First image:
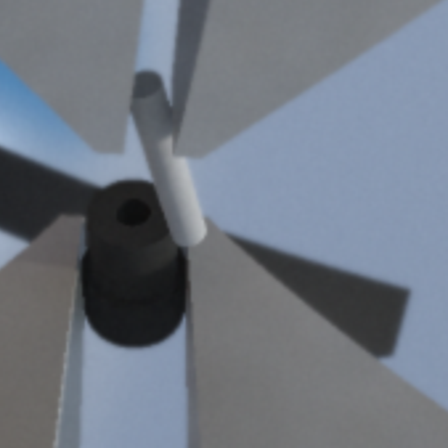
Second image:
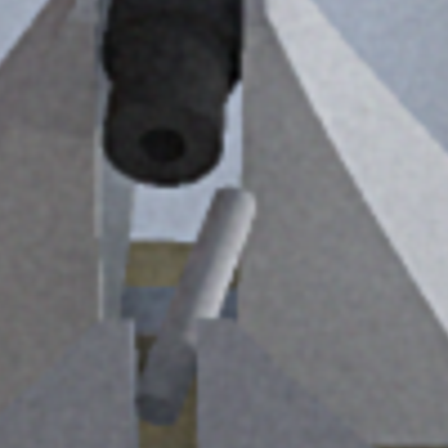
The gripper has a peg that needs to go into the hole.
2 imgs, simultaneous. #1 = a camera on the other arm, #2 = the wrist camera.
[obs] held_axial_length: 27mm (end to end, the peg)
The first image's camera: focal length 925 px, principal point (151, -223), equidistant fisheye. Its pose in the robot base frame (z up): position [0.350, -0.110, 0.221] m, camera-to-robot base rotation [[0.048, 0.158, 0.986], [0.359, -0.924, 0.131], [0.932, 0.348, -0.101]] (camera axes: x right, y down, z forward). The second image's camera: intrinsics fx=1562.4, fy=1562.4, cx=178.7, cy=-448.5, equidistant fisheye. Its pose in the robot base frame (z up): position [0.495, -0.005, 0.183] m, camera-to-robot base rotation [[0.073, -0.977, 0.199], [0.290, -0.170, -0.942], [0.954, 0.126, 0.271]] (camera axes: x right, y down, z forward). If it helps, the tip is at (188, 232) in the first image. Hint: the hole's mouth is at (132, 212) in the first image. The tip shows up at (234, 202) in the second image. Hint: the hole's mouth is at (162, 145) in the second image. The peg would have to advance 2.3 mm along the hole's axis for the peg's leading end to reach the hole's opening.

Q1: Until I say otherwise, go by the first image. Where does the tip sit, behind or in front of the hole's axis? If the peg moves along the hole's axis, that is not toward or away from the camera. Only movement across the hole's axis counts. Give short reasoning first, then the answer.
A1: The first image: tip at (188, 232), hole at (132, 212)
The second image: tip at (234, 202), hole at (162, 145)
Let g be the gap along the axis, d the offset away from the first image's camera, and s the offset to the right in the first image
s ≈ 7.1 mm
In the first image it looks -2.8 mm out along the axis: 0.62 g + 0.78 d - 0.04 s = -2.8
In the second image it looks 4.8 mm out along the axis: 0.69 g - 0.72 d - 0.07 s = 4.8
Solving: g = 2.4 mm, d = -5.1 mm
Answer: in front
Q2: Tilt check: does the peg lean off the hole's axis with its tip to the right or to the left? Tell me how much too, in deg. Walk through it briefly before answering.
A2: Tip at (188, 232)
20 mm back along its center line: (155, 126)
If it were straight, that would be at (193, 124)
The difference has a component of 37.8 px to the left
At about 9.12 px/mm, that's 37.8 / 9.12 = 4.1 mm
Its tail end leans asin(4.1 / 20) = 12° that way, so its tip points to the right
Answer: right, 12 degrees
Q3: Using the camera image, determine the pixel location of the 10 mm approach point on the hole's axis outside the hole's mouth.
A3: (131, 162)
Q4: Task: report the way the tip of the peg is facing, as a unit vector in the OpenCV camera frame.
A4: [0.21, 0.89, 0.40]
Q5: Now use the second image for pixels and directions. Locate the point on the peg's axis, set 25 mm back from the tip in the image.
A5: (159, 395)
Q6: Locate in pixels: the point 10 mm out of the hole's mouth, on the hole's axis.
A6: (153, 219)
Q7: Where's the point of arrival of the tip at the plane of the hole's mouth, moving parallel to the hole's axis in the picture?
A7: (235, 185)
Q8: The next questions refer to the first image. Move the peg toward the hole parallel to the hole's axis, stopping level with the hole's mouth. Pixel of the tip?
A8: (188, 243)
